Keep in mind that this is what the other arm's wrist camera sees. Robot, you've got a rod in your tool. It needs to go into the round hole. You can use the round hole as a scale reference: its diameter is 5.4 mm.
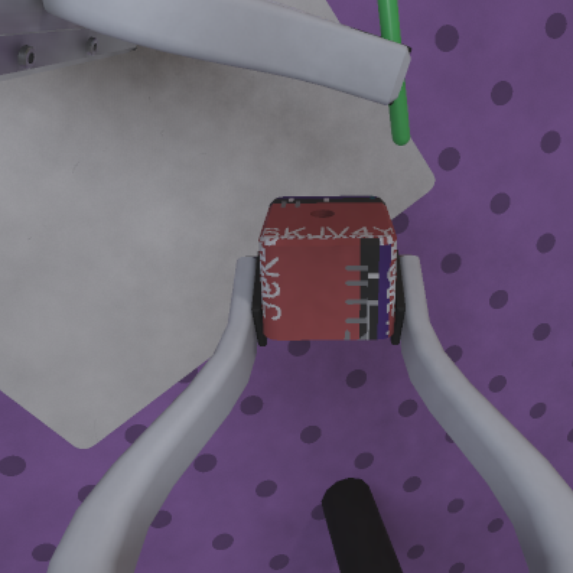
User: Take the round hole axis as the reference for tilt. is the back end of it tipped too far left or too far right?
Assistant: left
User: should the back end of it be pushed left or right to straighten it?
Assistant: right
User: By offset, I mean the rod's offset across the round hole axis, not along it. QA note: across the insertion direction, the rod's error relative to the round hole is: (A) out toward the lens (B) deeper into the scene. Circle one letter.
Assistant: B
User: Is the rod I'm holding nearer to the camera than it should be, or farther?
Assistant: It's farther than it should be.
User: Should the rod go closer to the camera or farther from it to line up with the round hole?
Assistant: Closer
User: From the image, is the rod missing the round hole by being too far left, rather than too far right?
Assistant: No
